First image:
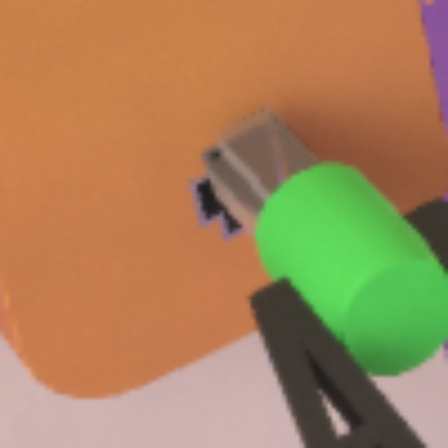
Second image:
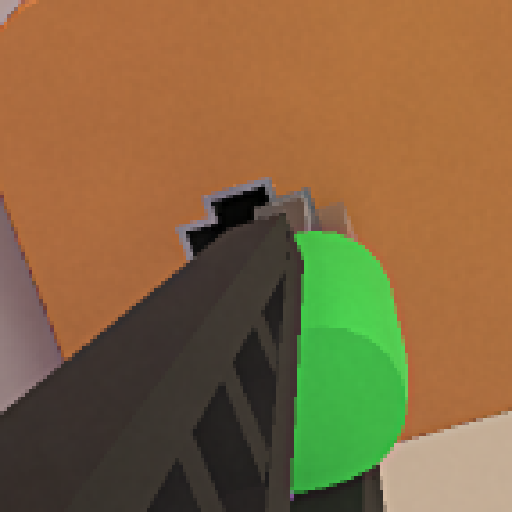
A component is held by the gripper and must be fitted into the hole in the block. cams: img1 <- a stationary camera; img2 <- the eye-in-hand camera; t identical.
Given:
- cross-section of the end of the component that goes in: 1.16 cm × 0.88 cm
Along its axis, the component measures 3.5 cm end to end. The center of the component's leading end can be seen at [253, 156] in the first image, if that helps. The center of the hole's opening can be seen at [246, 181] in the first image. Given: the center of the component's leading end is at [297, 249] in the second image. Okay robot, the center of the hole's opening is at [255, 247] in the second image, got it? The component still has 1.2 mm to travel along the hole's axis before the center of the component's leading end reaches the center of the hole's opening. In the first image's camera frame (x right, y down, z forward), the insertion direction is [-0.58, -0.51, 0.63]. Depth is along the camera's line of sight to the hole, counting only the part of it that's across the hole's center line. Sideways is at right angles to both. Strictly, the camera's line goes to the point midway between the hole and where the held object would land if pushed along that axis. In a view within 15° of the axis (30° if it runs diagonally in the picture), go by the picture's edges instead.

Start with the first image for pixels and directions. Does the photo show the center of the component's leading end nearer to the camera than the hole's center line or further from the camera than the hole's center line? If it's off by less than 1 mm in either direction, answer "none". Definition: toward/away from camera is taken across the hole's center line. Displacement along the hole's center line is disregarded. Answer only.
nearer

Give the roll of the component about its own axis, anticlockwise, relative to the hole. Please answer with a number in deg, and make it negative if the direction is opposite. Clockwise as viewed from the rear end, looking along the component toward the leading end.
2

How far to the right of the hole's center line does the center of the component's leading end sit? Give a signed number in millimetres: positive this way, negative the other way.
2.3

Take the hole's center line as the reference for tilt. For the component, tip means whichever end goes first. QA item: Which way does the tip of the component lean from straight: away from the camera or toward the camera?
The tip leans 2° away from the camera.

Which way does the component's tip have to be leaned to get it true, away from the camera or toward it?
Toward

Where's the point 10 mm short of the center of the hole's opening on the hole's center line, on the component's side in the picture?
[287, 228]

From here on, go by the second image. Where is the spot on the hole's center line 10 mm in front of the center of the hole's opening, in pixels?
[251, 285]

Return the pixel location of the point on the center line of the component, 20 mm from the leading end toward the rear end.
[303, 331]

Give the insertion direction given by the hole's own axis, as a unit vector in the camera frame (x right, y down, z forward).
[-0.02, -0.29, 0.96]

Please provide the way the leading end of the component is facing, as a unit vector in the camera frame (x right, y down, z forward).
[-0.06, -0.29, 0.96]

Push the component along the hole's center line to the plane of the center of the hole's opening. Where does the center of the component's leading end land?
[297, 245]

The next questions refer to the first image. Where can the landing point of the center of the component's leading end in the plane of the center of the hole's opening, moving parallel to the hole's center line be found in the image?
[248, 151]

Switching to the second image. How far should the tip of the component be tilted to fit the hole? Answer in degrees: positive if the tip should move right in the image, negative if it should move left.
+2°
